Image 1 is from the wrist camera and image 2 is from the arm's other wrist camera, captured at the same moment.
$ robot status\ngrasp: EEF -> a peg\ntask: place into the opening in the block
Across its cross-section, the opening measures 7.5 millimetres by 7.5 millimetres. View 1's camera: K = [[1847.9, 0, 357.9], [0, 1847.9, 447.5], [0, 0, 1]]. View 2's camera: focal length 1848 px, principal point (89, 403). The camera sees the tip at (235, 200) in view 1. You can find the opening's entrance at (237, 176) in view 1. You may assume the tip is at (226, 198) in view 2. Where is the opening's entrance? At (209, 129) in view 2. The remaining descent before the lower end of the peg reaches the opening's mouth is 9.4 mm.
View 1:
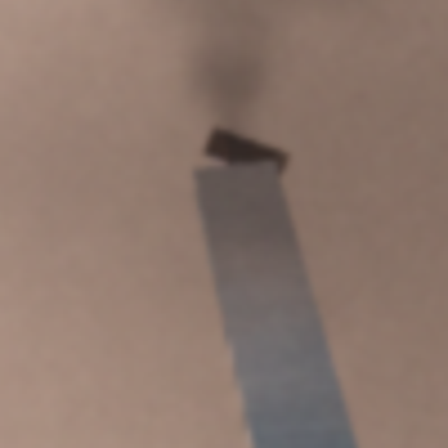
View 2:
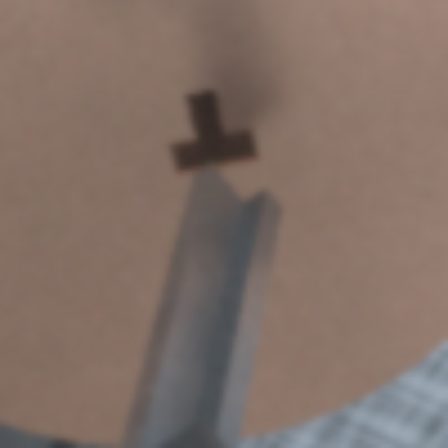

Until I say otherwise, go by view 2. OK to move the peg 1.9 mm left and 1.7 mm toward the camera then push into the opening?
No. Tilt the peg's back end 5° right, pivoting on its tip. Twist it 24° clockwise, as seen from its back end. Then make that move, and push it straight in.
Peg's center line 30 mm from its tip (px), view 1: (285, 404)
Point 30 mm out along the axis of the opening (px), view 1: (250, 355)
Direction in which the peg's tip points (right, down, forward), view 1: [-0.17, -0.60, 0.78]
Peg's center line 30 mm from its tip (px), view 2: (178, 402)
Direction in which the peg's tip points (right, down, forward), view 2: [0.18, -0.59, 0.78]
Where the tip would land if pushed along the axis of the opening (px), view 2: (229, 148)
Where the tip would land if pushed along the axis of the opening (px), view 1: (232, 151)
